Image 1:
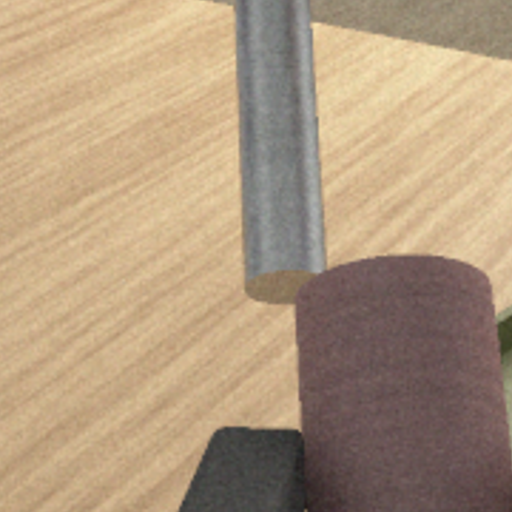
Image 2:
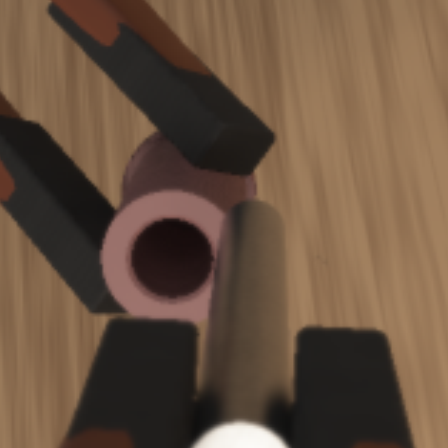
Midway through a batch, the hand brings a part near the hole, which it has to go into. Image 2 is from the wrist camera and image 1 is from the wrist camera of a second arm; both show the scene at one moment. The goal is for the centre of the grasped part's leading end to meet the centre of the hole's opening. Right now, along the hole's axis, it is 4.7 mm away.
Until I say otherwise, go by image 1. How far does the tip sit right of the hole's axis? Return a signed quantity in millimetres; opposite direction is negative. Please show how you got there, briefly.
Tip at (286, 287), hole at (393, 297)
Gap along the axis ≈ 4.7 mm
Pushed straight in, it lands at (288, 330)
Its miss has a component of 106.9 px left
Scale that way ≈ 10.12 px/mm
Offset = 106.9 / 10.12 = 10.6 mm
Answer: -10.6
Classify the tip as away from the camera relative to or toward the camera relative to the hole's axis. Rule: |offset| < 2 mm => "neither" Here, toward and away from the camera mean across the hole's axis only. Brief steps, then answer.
Image 1: tip at (286, 287), hole at (393, 297)
Image 2: tip at (252, 231), hole at (171, 259)
Let g be the gap along the axis, d the offset away from image 1's camera, and s the offset to the right in image 1
s ≈ -10.6 mm
In image 1 it looks 1.9 mm out along the axis: 0.92 g - 0.4 d - 0.02 s = 1.9
In image 2 it looks 9.5 mm across the axis (right is positive): 0.94 d - 0.33 s = 9.5
Solving: g = 4.6 mm, d = 6.4 mm
Answer: away
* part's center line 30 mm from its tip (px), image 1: (274, 43)
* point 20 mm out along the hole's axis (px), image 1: (378, 121)
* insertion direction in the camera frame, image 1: [0.09, 0.90, -0.42]
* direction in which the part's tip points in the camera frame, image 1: [0.09, 0.90, -0.42]
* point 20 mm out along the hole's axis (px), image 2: (160, 305)
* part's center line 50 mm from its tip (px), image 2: (245, 367)
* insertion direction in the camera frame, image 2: [-0.02, -0.18, 0.98]
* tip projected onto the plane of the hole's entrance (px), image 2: (253, 222)
